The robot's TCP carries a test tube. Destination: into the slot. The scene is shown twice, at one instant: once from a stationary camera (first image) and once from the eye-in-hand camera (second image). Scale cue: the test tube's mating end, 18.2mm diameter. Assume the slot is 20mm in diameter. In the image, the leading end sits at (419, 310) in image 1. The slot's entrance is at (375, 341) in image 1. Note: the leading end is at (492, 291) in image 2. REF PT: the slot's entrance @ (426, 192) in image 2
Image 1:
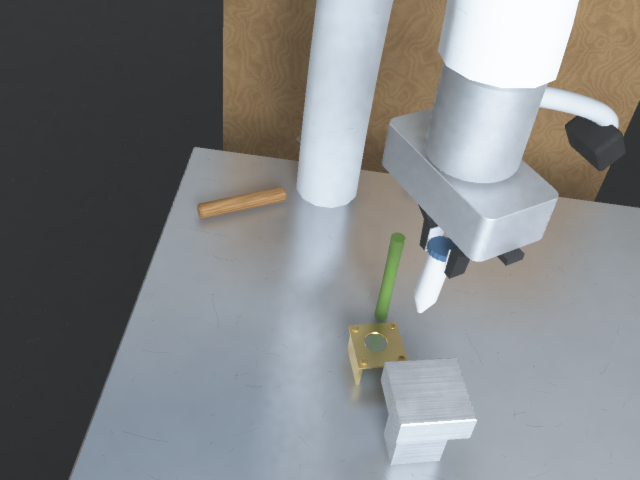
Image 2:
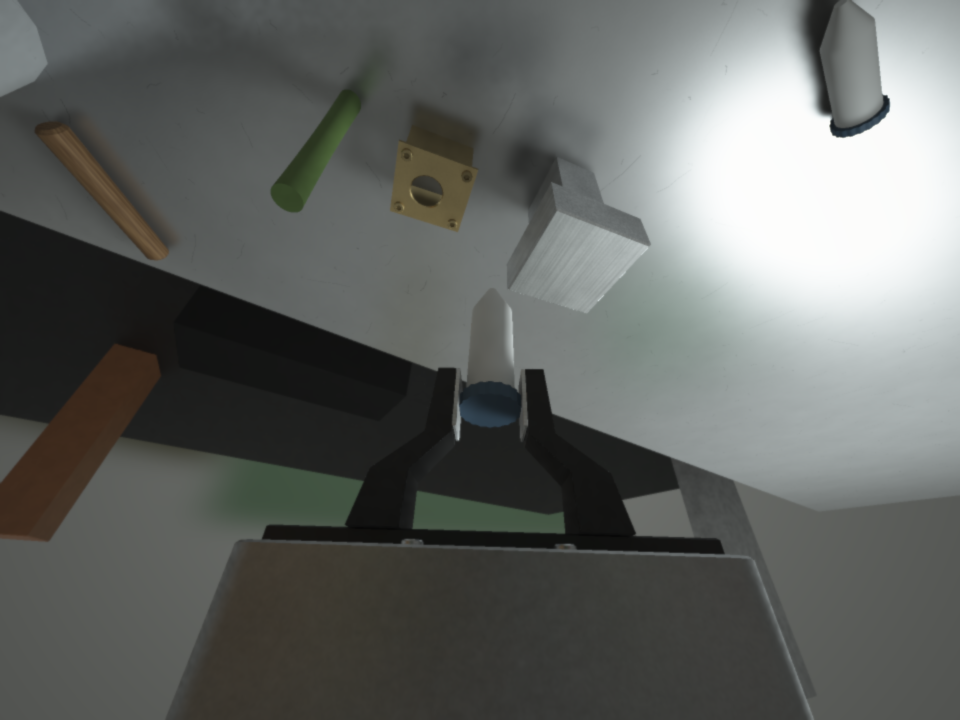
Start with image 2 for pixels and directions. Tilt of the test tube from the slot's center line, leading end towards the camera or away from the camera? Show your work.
If it were straight, the test tube would be seen about 44° from end-on
It's seen about 38° from end-on
Its tail end leans 44 - 38 = 6° towards the camera, so its leading end points away from the camera
=> away
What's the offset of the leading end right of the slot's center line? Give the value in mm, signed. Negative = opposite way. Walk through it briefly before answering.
Leading end at (492, 291), slot at (426, 192)
Gap along the axis ≈ 87.6 mm
Pushed straight in, it lands at (493, 194)
Its miss has a component of 67.0 px right
Scale that way ≈ 1.59 px/mm
Offset = 67.0 / 1.59 = 42.1 mm
=> 42.1
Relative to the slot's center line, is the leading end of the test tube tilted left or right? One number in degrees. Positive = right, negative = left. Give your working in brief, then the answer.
Leading end at (492, 291)
50 mm back along its center line: (490, 372)
If it were straight, that would be at (491, 379)
The difference has a component of 2.7 px left
At about 2.5 px/mm, that's 2.7 / 2.5 = 1.1 mm
Its tail end leans asin(1.1 / 50) = 1° that way, so its leading end points right
=> 1
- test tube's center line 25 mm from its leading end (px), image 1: (428, 288)
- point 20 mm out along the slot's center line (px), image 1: (379, 327)
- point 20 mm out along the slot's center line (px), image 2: (422, 210)
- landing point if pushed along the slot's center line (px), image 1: (401, 378)
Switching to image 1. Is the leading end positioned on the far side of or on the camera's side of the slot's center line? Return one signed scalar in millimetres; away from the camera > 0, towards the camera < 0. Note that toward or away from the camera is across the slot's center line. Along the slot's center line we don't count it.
-31.5
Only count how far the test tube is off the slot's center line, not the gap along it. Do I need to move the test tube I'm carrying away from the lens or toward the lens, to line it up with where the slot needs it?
I need to move it away from the lens.
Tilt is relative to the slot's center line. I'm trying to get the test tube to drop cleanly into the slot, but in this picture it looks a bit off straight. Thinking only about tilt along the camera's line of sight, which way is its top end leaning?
Away from the camera
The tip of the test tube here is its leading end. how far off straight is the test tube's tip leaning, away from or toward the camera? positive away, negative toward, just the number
-4°
